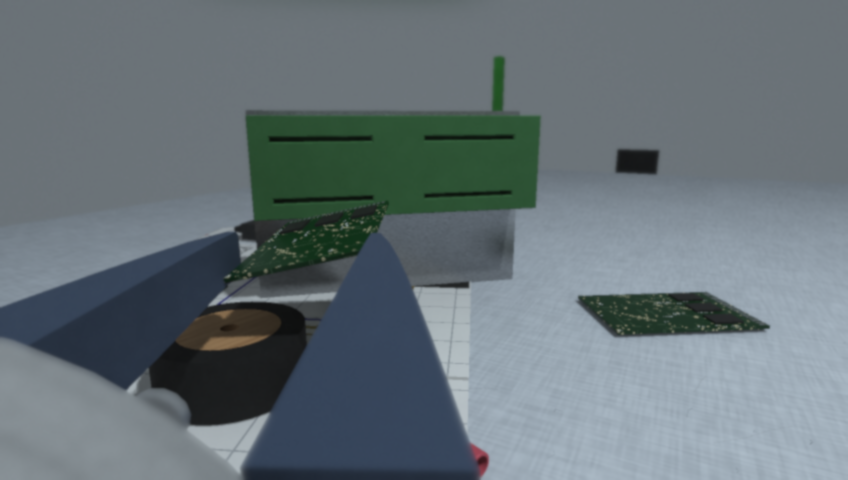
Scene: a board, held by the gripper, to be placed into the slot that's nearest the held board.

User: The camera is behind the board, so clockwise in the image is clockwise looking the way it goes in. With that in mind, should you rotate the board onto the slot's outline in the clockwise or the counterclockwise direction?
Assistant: Rotate it in the clockwise direction.

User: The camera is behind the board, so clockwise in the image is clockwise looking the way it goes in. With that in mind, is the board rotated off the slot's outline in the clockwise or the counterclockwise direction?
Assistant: It's rotated off in the counterclockwise direction.

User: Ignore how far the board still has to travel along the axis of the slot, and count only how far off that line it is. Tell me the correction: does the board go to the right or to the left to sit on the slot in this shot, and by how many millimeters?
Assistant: To the left, 4.9 millimeters

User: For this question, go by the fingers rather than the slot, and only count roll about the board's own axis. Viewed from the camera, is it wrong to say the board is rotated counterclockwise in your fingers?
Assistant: No

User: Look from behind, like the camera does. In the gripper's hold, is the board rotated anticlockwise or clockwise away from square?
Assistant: It's rotated anticlockwise by 13 degrees.

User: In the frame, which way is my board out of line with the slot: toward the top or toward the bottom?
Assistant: bottom

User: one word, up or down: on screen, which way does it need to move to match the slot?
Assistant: up

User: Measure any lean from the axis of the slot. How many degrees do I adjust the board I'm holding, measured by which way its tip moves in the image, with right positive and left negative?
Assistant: -15°

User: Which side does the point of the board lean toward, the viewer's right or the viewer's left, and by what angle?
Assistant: The viewer's right, 15°

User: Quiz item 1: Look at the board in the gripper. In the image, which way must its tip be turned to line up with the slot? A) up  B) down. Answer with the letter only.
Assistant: B

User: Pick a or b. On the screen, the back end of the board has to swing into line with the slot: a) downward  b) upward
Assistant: b
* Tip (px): (338,212)
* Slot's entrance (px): (324,200)
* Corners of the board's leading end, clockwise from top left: (289,221), (387,200), (388,203), (290,225)
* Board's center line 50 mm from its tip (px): (310,247)
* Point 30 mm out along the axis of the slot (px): (328,212)
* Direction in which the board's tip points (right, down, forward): [0.02, -0.28, 0.96]

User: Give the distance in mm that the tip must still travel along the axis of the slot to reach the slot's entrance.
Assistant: Hard to tell when looking along the axis: roughly 0 to 24 mm. A side view would settle it.
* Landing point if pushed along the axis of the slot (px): (335,206)
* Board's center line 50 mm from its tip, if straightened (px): (350,240)
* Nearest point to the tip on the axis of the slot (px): (326,206)
